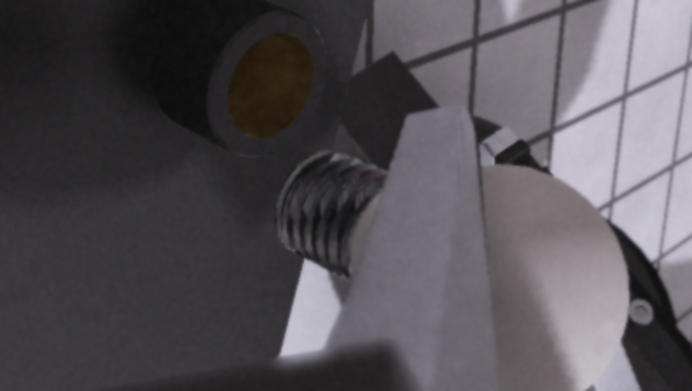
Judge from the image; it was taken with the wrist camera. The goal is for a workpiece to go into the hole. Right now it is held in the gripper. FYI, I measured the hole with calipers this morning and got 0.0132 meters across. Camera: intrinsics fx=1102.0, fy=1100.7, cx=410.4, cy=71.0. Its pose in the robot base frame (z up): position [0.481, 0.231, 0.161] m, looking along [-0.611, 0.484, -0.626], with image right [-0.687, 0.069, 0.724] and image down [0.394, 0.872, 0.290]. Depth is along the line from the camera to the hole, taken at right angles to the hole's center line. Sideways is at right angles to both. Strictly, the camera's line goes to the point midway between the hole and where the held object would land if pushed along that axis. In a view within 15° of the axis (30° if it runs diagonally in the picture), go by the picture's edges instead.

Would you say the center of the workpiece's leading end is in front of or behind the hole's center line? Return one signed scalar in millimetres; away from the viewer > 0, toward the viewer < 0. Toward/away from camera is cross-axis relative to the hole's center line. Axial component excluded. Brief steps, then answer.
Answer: Leading end at (314, 200), hole at (271, 86)
Gap along the axis ≈ 16.6 mm
Pushed straight in, it lands at (218, 148)
Its miss has a component of 18.2 px toward the viewer
Scale that way ≈ 6.11 px/mm
Offset = 18.2 / 6.11 = 3.0 mm
Final answer: -3.0

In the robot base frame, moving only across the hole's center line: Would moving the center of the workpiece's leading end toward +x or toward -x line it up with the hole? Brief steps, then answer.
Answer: Move toward the bottom of the picture ≈ -9.4 mm, along [0.72, 0.69, 0.00]
Move away from the viewer ≈ 3.0 mm, along [-0.69, 0.72, 0.00]
x: -9.4 × 0.72 + 3.0 × -0.69 = -8.8 mm
Final answer: -x

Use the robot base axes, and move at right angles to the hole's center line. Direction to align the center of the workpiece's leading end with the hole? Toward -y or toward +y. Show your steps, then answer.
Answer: Move toward the bottom of the picture ≈ -9.4 mm, along [0.72, 0.69, 0.00]
Move away from the viewer ≈ 3.0 mm, along [-0.69, 0.72, 0.00]
y: -9.4 × 0.69 + 3.0 × 0.72 = -4.3 mm
Final answer: -y

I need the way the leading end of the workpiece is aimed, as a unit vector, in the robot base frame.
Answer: [0.00, 0.06, -1.00]

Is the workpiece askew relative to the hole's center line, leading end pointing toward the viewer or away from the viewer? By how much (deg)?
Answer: away, 3°

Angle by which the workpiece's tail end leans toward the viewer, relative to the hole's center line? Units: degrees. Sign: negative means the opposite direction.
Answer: 3

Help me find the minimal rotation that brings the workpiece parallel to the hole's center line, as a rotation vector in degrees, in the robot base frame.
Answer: [-4, 0, 0]

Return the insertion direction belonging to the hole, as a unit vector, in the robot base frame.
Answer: [0.00, 0.00, -1.00]

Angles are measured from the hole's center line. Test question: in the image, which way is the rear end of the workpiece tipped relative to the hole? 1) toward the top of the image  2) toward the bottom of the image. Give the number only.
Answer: 1

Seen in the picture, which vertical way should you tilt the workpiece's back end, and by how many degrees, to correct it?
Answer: Down, 2°
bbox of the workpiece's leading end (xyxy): [272, 149, 353, 252]
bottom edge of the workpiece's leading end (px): (291, 250)
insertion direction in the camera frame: [-0.72, -0.29, 0.63]
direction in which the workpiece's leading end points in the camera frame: [-0.72, -0.23, 0.66]
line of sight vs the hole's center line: 45°
